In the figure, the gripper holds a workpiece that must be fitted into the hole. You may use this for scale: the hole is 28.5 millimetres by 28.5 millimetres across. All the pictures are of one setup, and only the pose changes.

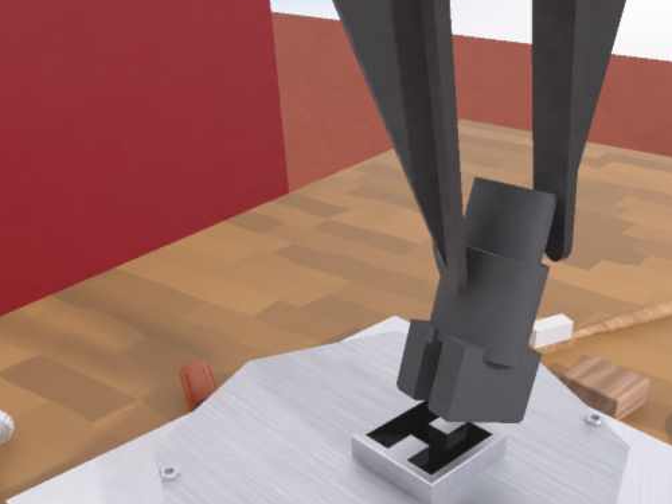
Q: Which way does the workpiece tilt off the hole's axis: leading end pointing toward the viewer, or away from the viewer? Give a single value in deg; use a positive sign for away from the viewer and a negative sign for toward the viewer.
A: -19

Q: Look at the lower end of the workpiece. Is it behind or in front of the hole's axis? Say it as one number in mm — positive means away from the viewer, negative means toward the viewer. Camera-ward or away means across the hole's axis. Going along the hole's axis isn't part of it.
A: -1.4

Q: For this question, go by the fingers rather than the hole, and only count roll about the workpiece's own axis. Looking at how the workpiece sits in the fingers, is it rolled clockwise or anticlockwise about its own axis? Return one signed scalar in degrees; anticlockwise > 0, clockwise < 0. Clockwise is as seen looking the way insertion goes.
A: 15

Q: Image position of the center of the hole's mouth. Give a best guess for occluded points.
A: (429, 434)

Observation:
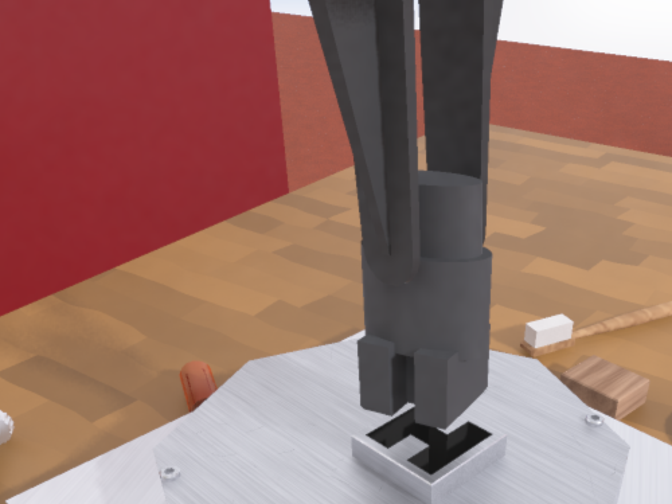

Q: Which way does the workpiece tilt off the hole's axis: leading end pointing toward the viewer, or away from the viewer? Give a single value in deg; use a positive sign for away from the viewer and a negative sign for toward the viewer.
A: -6

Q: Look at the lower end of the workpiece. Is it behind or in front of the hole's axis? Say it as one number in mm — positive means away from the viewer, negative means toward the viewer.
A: -1.6

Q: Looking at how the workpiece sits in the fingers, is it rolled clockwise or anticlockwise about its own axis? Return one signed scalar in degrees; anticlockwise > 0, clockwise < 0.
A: 16

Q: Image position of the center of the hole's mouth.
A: (429, 434)

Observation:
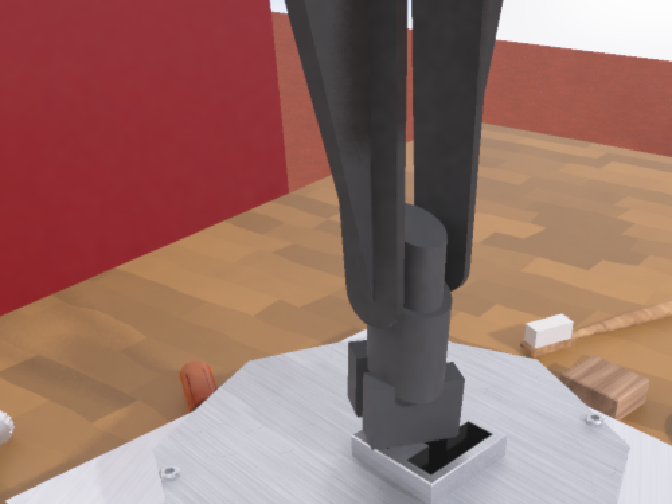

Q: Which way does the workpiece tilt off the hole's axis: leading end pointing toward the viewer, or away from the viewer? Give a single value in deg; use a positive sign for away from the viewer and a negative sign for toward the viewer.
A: 0

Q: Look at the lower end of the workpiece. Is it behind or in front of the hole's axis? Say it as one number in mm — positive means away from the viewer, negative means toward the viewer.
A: 6.9

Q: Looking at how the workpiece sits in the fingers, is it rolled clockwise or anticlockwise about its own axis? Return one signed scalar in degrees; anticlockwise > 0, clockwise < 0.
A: -32

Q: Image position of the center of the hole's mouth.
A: (429, 434)

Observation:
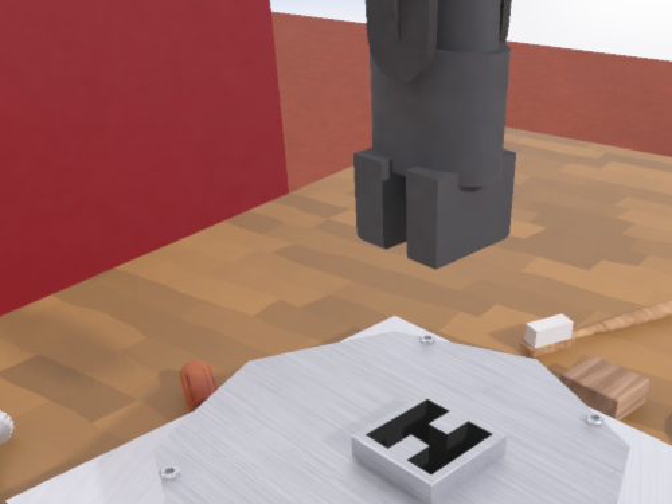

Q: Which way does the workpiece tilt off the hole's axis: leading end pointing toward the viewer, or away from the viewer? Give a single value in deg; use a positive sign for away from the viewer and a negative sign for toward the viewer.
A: 0

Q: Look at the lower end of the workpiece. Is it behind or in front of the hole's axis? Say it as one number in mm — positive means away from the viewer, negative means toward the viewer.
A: 0.0

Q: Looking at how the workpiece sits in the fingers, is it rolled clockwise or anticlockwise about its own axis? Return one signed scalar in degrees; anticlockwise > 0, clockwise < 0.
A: 0

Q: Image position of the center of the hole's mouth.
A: (429, 434)

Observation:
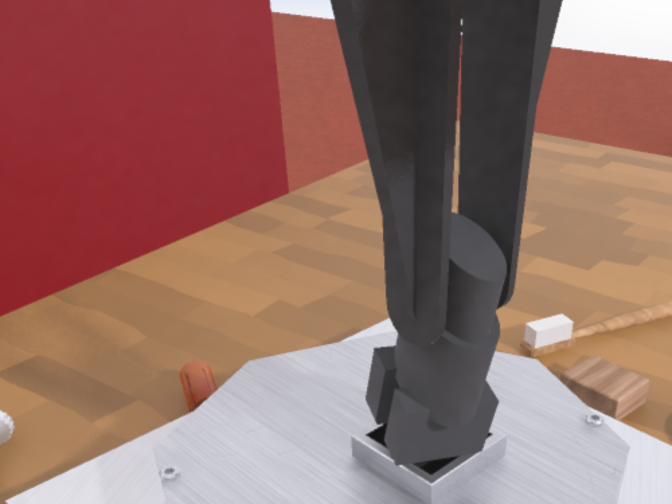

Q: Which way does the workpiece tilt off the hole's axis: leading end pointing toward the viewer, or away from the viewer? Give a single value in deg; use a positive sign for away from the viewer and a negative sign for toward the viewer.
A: 8

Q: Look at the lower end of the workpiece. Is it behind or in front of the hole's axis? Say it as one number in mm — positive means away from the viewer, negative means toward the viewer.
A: -2.2

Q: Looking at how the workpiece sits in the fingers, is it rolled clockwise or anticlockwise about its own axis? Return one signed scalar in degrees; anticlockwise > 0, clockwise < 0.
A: -24

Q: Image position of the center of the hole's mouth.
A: (429, 434)

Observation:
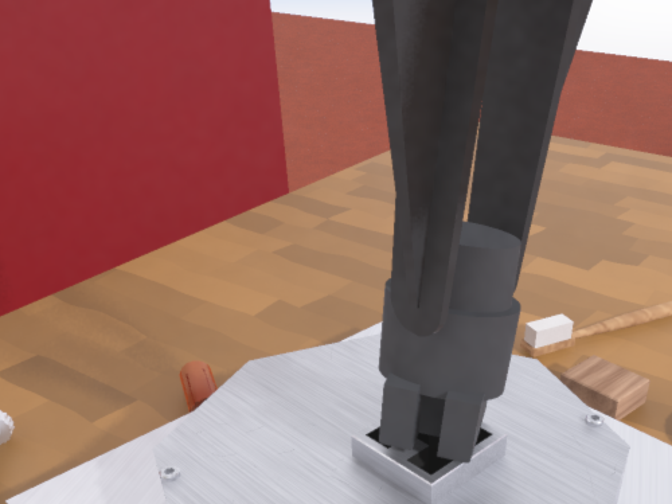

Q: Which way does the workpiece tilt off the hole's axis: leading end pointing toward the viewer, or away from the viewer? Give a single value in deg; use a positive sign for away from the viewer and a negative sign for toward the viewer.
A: 1

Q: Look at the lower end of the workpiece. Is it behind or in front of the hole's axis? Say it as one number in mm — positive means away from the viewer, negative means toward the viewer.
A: 1.5

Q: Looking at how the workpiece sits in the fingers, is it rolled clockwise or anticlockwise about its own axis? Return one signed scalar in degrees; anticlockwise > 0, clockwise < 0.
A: 31

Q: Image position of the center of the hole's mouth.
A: (429, 434)

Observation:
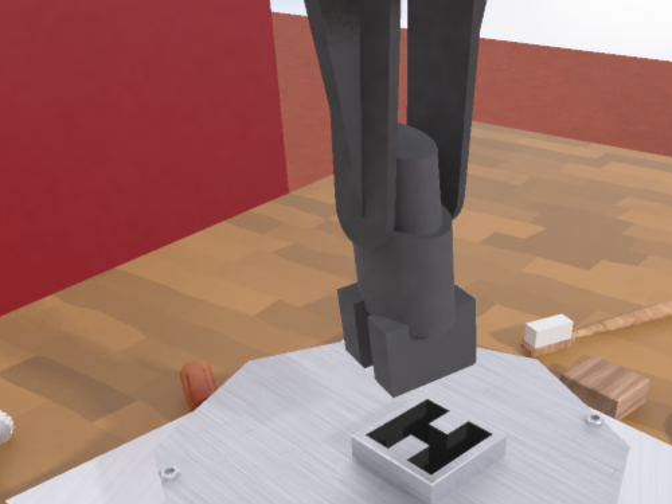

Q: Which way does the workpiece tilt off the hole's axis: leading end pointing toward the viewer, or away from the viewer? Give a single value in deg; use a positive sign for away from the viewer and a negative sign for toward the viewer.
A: 4

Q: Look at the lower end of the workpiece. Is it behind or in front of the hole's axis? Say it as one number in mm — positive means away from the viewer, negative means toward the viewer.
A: 3.1

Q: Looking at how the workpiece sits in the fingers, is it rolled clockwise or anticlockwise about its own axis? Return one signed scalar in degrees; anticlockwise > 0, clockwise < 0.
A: -15

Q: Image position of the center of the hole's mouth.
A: (429, 434)

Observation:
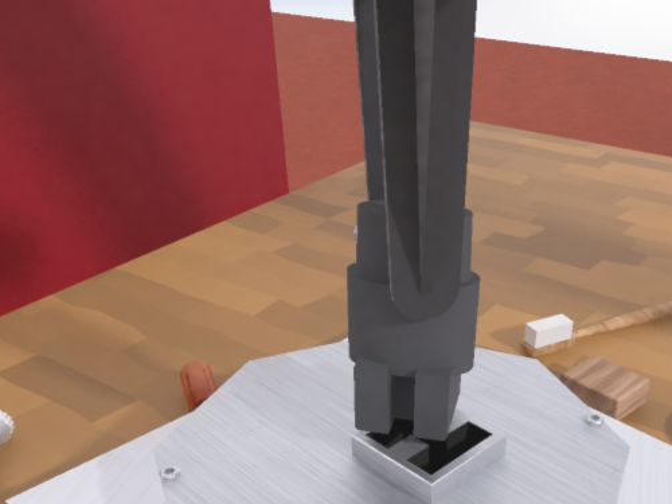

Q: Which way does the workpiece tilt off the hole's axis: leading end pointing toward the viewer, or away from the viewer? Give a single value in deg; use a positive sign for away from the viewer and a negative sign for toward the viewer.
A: -4

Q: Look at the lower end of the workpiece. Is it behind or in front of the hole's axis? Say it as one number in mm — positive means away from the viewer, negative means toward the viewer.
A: 6.2

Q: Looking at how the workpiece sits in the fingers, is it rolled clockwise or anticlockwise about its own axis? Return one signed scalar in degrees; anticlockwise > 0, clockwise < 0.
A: -24

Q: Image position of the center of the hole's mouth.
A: (429, 434)
